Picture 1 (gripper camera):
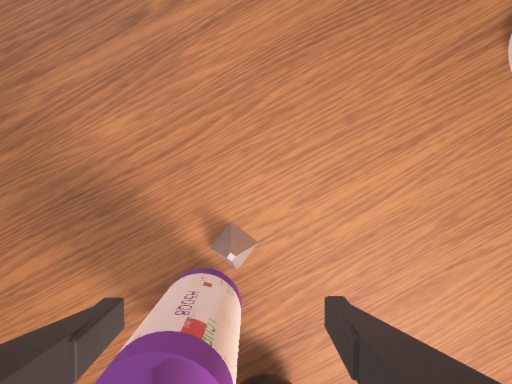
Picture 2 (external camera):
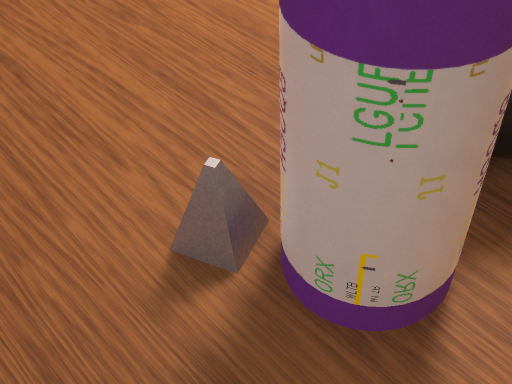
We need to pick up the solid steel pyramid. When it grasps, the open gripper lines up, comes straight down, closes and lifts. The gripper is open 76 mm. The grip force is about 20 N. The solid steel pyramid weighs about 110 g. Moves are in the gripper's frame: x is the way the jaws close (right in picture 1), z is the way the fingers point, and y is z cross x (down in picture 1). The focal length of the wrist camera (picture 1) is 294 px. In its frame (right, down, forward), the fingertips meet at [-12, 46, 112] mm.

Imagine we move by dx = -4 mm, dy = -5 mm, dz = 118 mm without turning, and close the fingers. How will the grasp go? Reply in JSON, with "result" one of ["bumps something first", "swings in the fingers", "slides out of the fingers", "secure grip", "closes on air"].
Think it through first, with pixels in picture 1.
Open fingertips: [184, 241] and [281, 240]
Their height above the table: 24 mm
Way in: clear.
The fingers overlap it by 13 mm from their tips.
They meet a corner or a slope.
That's too steep for friction to hold.
Answer: {"result": "slides out of the fingers"}

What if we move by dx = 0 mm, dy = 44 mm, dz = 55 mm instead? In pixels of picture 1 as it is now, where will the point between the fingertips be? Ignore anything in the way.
[233, 346]

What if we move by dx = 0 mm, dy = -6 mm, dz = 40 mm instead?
[231, 268]
